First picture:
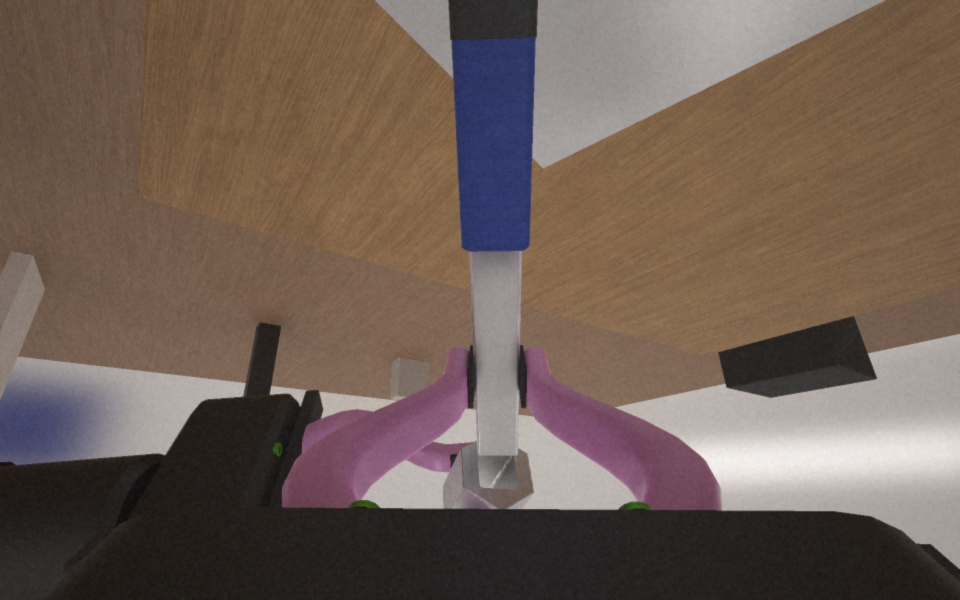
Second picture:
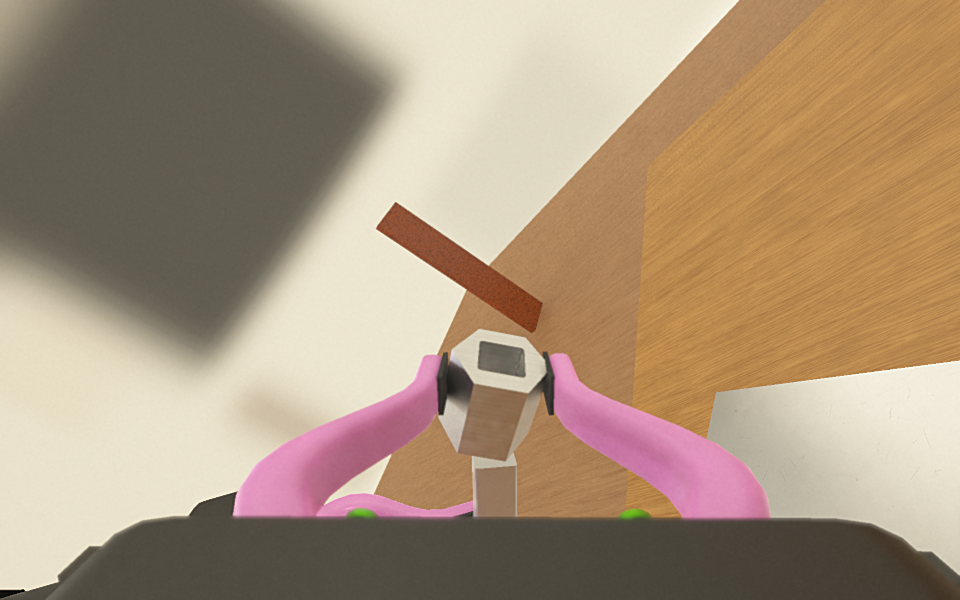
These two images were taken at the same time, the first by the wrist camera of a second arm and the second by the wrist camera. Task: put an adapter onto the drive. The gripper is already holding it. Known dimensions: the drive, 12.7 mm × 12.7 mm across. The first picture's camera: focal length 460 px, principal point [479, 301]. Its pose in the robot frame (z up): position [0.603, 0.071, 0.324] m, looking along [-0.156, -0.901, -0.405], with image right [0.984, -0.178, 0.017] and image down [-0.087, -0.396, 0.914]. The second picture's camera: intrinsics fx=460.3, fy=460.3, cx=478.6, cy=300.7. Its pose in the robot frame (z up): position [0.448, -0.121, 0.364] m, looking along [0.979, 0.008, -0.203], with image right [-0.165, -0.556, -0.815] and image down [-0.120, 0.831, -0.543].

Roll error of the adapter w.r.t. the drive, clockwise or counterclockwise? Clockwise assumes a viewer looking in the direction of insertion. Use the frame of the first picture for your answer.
Clockwise
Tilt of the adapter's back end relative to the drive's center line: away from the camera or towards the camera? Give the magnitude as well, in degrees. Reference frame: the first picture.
11° away
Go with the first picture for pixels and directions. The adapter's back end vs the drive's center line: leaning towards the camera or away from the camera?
Away
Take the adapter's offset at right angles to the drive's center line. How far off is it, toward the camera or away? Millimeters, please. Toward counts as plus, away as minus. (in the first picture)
+3.0 mm
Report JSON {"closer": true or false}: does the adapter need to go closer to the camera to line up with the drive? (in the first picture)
{"closer": false}
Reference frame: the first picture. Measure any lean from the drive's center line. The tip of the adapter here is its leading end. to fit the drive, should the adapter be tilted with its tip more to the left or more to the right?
left
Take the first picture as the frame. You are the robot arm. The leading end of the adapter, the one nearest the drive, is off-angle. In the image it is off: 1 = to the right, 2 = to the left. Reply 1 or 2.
1
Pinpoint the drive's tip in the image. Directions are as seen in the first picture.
[497, 440]
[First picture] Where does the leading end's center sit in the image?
[497, 469]
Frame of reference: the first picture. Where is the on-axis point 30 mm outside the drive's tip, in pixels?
[498, 500]
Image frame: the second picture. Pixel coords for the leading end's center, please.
[483, 426]
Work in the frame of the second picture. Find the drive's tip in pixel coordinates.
[493, 455]
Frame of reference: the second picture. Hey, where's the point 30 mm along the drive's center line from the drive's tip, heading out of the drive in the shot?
[491, 364]
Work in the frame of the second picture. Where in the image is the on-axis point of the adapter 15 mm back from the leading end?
[493, 389]
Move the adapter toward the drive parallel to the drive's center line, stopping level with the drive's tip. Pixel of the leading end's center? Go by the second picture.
[484, 456]
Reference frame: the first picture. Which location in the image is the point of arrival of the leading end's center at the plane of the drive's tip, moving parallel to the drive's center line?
[497, 447]
